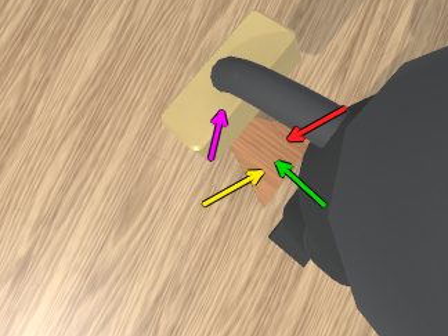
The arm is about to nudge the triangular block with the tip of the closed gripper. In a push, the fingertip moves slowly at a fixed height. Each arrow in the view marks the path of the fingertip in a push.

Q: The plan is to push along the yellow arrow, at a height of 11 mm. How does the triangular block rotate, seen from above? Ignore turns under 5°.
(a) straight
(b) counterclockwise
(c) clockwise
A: b
